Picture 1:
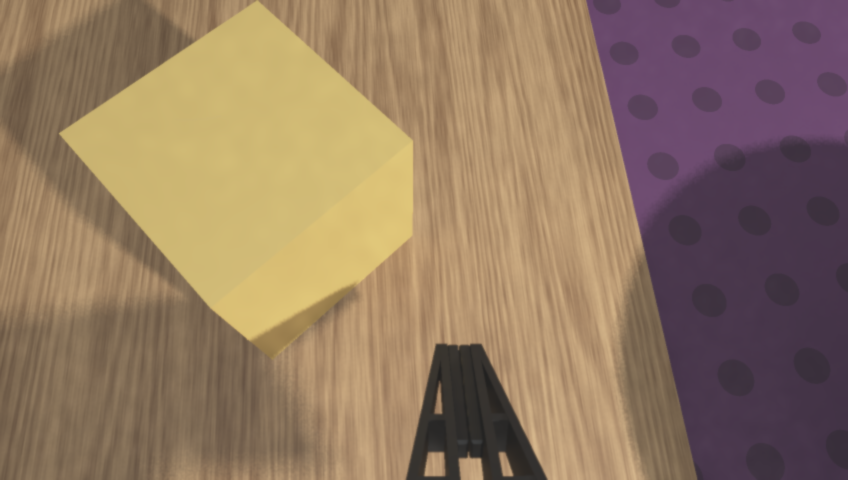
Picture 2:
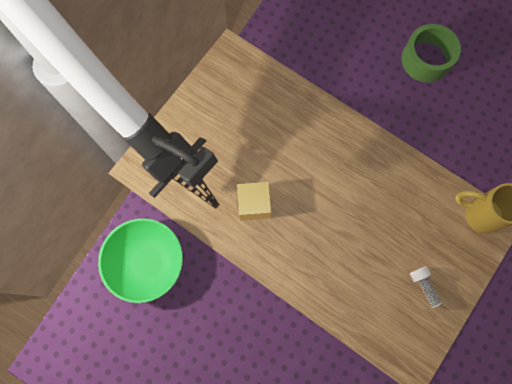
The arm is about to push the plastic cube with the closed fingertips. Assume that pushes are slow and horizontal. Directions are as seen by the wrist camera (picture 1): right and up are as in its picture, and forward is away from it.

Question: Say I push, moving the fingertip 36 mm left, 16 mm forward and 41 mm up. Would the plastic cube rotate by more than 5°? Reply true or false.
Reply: true

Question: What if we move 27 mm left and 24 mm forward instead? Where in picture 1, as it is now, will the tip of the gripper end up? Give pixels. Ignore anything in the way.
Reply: [350, 334]

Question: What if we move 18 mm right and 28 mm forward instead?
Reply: [519, 331]
